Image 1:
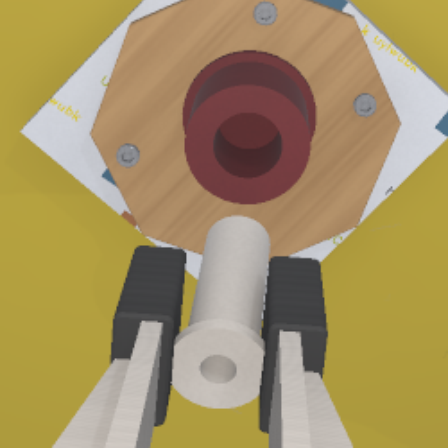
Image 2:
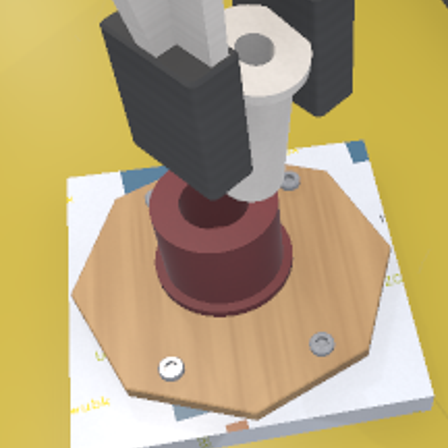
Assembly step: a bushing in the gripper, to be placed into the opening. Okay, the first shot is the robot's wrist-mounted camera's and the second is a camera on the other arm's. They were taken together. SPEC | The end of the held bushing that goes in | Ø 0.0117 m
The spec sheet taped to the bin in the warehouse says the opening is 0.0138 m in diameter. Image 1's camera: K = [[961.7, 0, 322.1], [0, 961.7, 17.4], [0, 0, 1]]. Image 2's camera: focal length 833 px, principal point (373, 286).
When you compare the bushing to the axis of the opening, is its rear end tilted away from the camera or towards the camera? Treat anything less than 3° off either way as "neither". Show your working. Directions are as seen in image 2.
If it were straight, the bushing would be seen about 42° from end-on
It's seen about 32° from end-on
Its rear end leans 42 - 32 = 10° towards the camera, so its tip points away from the camera
Answer: Towards
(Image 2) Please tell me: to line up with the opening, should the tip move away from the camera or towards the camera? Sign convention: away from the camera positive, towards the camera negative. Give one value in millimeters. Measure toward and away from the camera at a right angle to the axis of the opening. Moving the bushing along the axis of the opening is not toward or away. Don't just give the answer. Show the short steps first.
Image 2: tip at (250, 172), opening at (214, 201)
Image 1: tip at (238, 242), opening at (247, 145)
Let g be the gap along the axis, d the offset away from image 2's camera, and s the offset to the right in image 2
s ≈ 7.3 mm
In image 2 it looks 3.9 mm out along the axis: 0.64 g + 0.77 d - 0.03 s = 3.9
In image 1 it looks 17.7 mm out along the axis: 0.34 g - 0.73 d + 0.59 s = 17.7
Solving: g = 18.3 mm, d = -9.8 mm
Answer: 9.8
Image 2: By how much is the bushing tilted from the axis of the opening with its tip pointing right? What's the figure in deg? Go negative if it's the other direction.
-5
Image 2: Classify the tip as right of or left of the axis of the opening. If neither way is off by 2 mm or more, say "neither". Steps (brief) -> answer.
Tip at (250, 172), opening at (214, 201)
Gap along the axis ≈ 18.1 mm
Pushed straight in, it lands at (258, 235)
Its miss has a component of 38.3 px right
Scale that way ≈ 5.23 px/mm
Offset = 38.3 / 5.23 = 7.3 mm
Answer: Right
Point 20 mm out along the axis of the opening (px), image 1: (245, 183)
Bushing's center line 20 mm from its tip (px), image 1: (226, 316)
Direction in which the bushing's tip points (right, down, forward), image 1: [0.01, -0.39, 0.92]
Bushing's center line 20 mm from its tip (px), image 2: (252, 102)
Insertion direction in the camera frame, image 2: [-0.04, 0.55, 0.83]
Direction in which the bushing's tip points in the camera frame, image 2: [-0.15, 0.41, 0.90]
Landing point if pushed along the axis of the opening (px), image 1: (241, 203)
